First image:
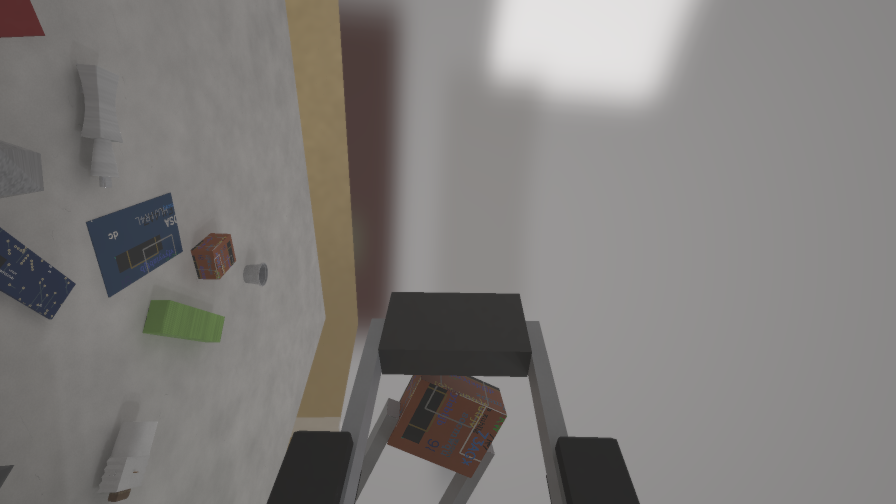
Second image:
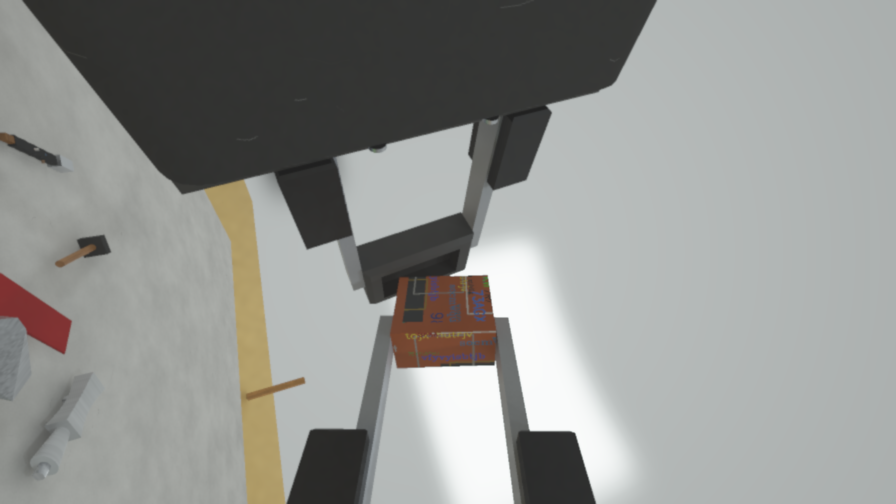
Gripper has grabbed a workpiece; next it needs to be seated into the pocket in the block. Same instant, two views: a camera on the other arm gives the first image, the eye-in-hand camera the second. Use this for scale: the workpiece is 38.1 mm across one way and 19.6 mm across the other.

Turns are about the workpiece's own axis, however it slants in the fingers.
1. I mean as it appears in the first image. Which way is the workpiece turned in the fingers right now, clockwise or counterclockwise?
Clockwise
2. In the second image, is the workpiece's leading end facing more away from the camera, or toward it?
Away
